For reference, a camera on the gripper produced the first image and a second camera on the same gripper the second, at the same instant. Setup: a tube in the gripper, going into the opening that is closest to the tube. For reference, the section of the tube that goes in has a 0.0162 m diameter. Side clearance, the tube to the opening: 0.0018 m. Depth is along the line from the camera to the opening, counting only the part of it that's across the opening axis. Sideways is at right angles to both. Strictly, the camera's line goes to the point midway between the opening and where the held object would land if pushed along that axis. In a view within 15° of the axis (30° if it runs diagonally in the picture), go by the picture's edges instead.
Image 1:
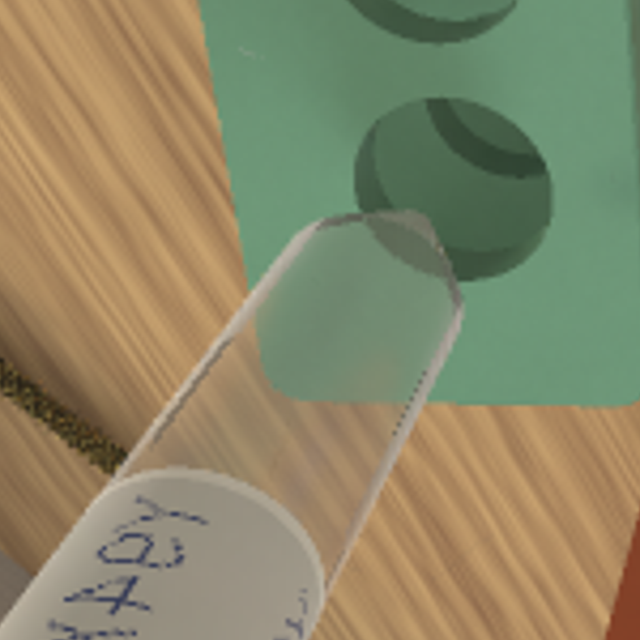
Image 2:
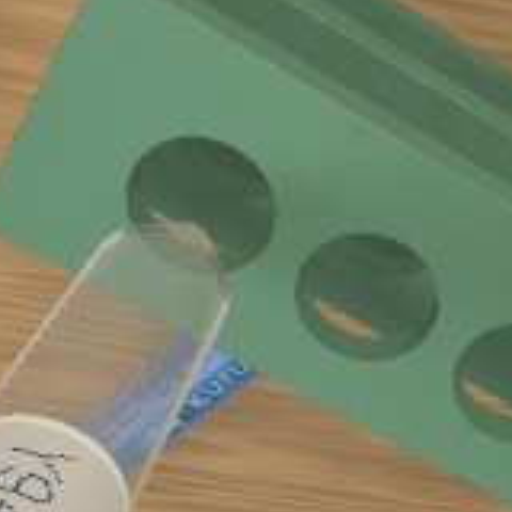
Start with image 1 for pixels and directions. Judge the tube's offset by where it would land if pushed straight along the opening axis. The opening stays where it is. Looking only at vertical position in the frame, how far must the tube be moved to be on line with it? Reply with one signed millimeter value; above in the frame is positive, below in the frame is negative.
-0.7 mm
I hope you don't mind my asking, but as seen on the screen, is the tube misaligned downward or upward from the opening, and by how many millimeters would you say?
Upward, 0.7 mm
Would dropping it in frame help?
Yes
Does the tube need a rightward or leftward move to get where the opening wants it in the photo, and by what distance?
Rightward, 1.2 mm
